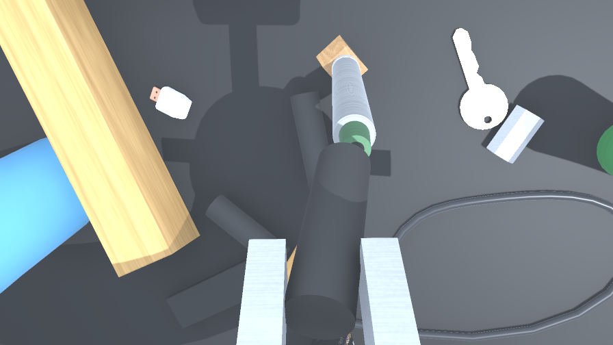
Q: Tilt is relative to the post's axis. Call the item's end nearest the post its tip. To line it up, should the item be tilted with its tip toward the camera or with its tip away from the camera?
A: Tilt it 13.7° with its tip away from the camera.
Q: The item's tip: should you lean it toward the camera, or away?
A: away
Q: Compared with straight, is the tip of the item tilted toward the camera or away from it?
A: The tip is tilted 13.7° toward the camera.
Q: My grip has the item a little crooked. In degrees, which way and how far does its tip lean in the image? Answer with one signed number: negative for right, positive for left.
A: -8.6°
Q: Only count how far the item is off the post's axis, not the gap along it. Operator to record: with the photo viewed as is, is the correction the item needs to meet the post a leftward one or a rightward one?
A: Rightward
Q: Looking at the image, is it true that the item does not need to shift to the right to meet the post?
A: No
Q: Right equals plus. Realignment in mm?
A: 4.1 mm
